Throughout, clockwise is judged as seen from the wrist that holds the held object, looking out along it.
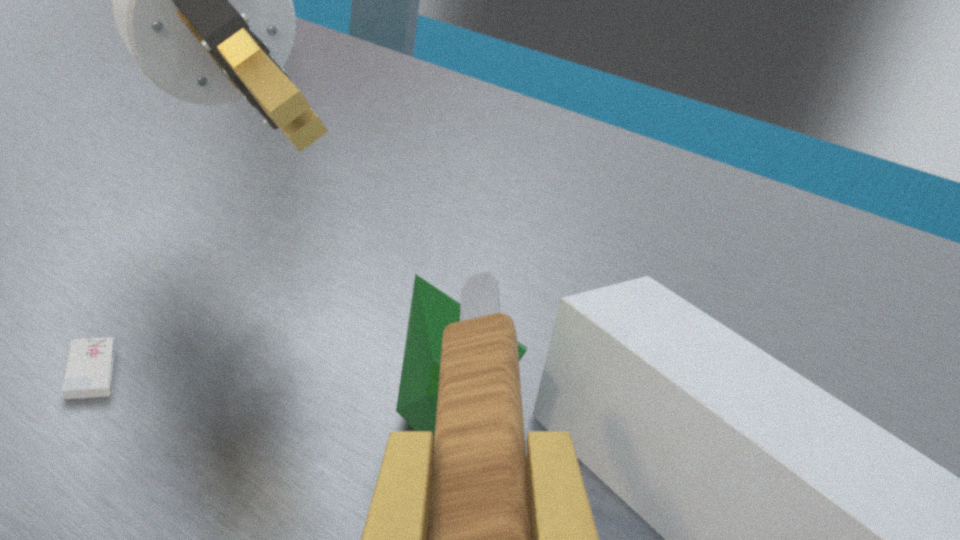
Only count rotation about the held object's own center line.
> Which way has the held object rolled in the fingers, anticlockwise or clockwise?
anticlockwise

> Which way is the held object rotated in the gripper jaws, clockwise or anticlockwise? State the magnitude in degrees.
15° anticlockwise
